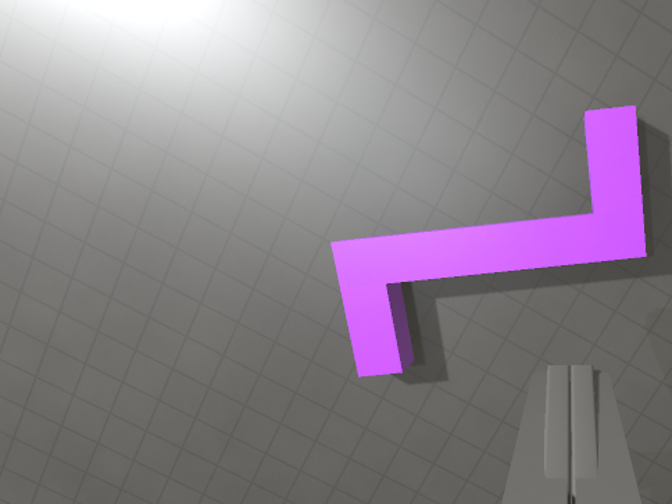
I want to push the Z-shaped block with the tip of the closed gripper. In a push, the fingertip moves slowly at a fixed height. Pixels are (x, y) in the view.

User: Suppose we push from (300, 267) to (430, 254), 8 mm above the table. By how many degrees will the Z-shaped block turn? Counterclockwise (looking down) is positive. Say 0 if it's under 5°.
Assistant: 0
